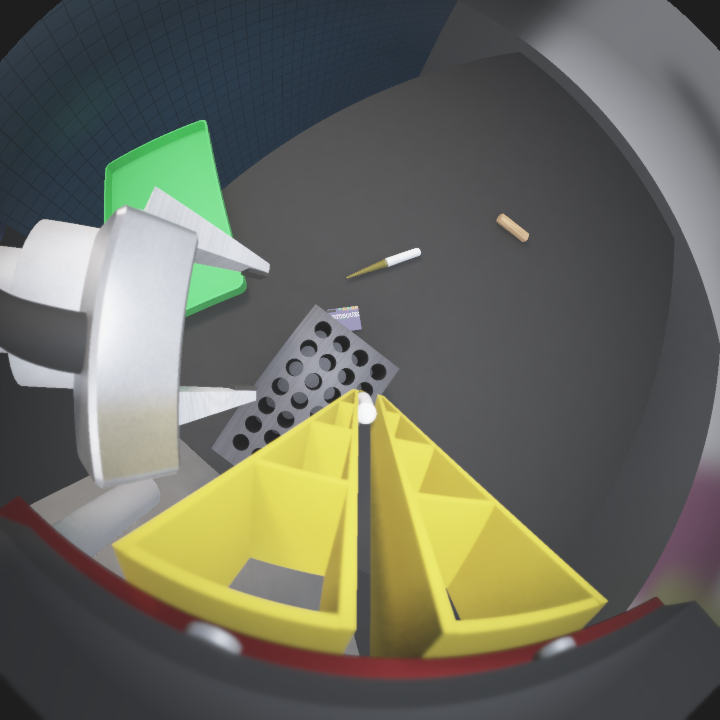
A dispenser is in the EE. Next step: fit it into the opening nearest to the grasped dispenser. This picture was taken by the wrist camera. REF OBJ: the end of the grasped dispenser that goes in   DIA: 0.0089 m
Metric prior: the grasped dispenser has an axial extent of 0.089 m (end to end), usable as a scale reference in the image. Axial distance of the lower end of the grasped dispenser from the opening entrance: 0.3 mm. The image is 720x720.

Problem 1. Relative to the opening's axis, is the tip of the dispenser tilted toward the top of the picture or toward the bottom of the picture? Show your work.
Tip at (360, 390)
50 mm back along its center line: (363, 401)
If it were straight, that would be at (377, 395)
The difference has a component of 5.4 px toward the bottom of the picture
At about 1.77 px/mm, that's 5.4 / 1.77 = 3.1 mm
Its back end leans asin(3.1 / 50) = 4° that way, so its tip points toward the top of the picture
=> Up

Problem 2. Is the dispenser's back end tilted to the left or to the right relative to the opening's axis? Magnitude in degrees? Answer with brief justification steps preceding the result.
Tip at (360, 390)
50 mm back along its center line: (363, 401)
If it were straight, that would be at (377, 395)
The difference has a component of 14.3 px to the left
At about 1.74 px/mm, that's 14.3 / 1.74 = 8.2 mm
Its back end leans asin(8.2 / 50) = 9° that way, so its tip points to the right
=> 9° left

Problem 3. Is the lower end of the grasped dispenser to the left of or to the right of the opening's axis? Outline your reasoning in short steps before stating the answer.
Tip at (360, 390), opening at (364, 390)
Gap along the axis ≈ 0.3 mm
Pushed straight in, it lands at (360, 390)
Its miss has a component of 3.9 px to the left
Scale that way ≈ 1.35 px/mm
Offset = 3.9 / 1.35 = 2.9 mm
=> Left
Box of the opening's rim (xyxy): [356, 381, 373, 399]
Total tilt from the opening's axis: 10°
